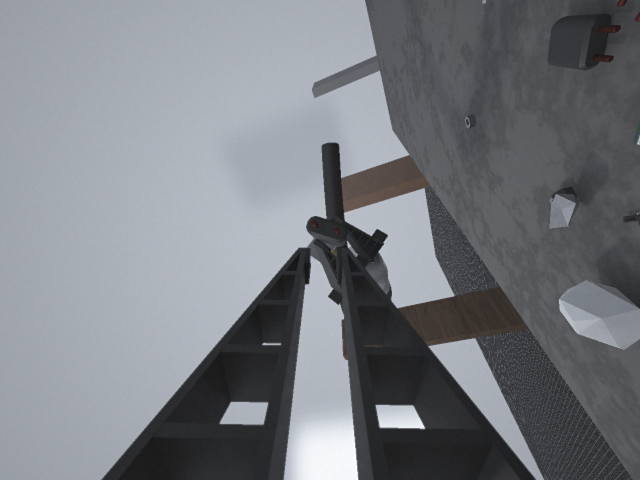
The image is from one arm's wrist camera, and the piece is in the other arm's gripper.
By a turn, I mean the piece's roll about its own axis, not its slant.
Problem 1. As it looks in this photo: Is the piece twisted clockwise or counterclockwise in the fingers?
Counterclockwise

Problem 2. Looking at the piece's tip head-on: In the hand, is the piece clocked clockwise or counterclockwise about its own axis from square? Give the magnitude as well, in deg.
18 deg counterclockwise

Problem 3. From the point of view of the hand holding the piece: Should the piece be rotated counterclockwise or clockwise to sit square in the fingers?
Counterclockwise
